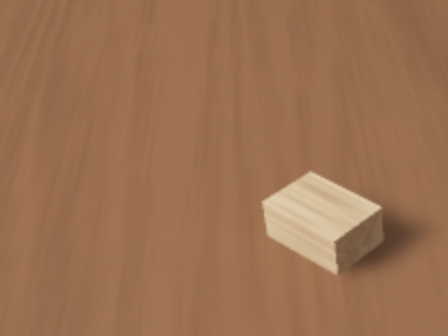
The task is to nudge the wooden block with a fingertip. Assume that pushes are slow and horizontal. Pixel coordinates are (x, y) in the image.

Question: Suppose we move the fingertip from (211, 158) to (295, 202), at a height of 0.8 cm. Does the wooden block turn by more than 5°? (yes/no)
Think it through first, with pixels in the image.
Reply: In the image, it goes mostly right.
The center of mass is at (323, 221).
The push's line passes through the center of mass.
Pushing right, through the center of mass, slides it with almost no turn.
Answer: no
